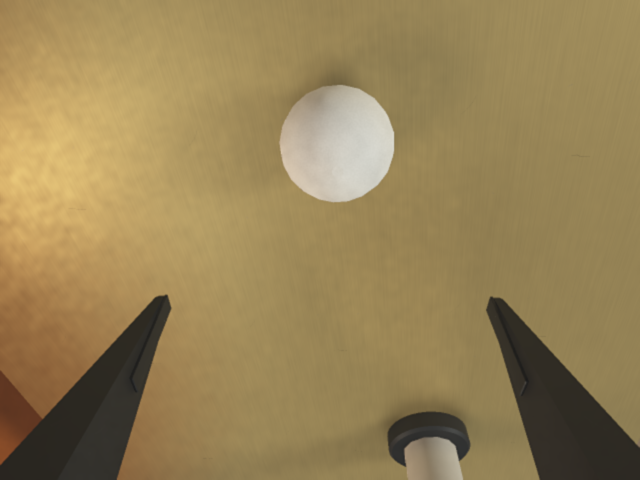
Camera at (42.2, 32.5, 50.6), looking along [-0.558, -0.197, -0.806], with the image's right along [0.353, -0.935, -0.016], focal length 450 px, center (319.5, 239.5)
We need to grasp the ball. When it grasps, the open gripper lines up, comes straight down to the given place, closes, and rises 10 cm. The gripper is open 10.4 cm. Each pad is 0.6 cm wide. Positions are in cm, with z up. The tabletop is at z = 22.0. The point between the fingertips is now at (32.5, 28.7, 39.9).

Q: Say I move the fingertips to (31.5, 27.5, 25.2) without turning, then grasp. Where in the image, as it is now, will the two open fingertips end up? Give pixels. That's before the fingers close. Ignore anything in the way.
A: (256, 149) and (426, 149)

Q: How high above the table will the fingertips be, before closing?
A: 3.2 cm

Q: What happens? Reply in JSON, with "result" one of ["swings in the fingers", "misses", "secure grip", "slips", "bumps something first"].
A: {"result": "secure grip"}

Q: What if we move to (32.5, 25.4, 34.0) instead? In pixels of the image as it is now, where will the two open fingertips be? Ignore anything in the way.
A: (281, 228) and (513, 229)

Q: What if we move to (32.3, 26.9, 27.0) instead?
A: (266, 153) and (449, 153)

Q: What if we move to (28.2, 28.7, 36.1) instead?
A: (177, 307) and (408, 308)

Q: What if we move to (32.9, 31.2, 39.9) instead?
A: (92, 273) and (424, 274)

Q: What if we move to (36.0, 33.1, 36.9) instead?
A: (81, 127) and (404, 126)

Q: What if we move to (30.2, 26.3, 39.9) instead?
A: (226, 362) and (510, 364)

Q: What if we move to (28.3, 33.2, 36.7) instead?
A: (70, 287) and (317, 288)

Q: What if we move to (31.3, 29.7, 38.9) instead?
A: (144, 297) and (434, 298)
